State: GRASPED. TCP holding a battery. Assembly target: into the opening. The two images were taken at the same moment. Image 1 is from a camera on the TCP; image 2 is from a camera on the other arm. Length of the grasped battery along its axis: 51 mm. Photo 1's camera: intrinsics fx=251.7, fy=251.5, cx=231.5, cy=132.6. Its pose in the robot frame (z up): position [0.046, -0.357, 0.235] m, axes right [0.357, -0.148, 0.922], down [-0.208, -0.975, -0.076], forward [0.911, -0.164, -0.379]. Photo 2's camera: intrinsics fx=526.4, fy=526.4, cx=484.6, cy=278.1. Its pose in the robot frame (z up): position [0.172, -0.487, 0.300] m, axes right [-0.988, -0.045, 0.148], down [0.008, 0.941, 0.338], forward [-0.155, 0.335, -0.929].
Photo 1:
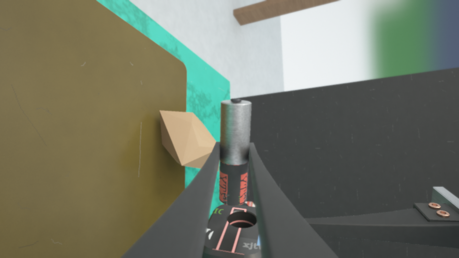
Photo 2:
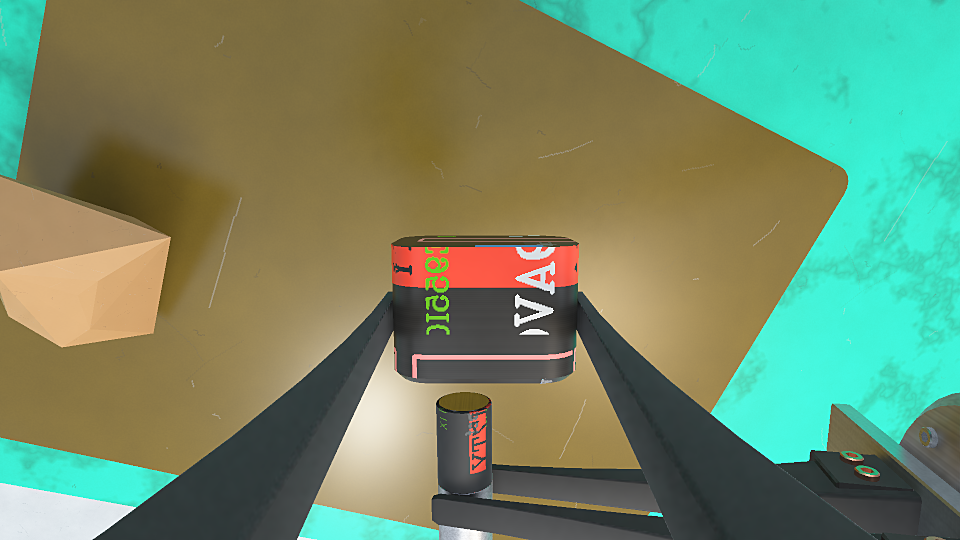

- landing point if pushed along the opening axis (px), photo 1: [232, 218]
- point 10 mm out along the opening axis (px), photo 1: [242, 201]
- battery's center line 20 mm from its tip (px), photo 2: [464, 473]
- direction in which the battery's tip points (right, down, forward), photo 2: [-0.01, -0.99, -0.15]
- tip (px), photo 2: [463, 401]
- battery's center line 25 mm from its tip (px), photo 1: [234, 152]
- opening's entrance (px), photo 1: [242, 218]
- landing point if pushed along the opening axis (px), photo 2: [463, 359]
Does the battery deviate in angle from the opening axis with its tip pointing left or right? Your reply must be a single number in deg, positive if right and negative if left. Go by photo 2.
0
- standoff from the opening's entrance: 11.2 mm
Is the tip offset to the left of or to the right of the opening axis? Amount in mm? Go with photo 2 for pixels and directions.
1.0 mm right
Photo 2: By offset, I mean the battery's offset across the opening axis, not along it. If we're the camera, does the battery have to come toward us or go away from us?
toward us
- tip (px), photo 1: [232, 198]
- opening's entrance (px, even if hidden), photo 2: [459, 365]
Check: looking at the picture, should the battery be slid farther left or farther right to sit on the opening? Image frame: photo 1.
Farther right
